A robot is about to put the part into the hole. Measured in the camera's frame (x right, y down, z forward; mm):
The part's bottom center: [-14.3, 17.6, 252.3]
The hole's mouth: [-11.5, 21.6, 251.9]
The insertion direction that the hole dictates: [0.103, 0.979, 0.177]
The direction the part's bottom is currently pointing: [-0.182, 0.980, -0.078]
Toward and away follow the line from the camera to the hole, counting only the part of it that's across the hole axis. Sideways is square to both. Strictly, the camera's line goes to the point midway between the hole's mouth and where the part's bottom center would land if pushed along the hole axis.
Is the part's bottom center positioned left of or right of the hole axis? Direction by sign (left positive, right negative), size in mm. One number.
2.3

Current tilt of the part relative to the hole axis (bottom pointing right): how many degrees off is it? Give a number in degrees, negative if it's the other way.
-17

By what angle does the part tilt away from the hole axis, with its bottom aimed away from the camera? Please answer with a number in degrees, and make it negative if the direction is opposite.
-14

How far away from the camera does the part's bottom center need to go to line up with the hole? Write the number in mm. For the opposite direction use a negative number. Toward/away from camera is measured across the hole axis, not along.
-1.3
